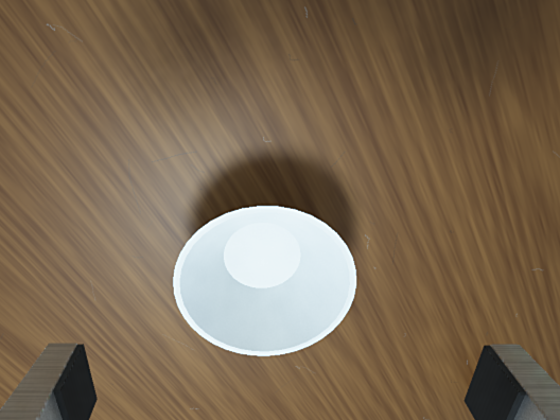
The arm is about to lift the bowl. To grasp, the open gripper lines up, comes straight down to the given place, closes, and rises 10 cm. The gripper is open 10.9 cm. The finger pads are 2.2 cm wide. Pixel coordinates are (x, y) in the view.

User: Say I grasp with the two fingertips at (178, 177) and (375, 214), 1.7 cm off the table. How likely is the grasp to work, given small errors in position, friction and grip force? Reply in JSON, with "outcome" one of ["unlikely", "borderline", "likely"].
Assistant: {"outcome": "unlikely"}
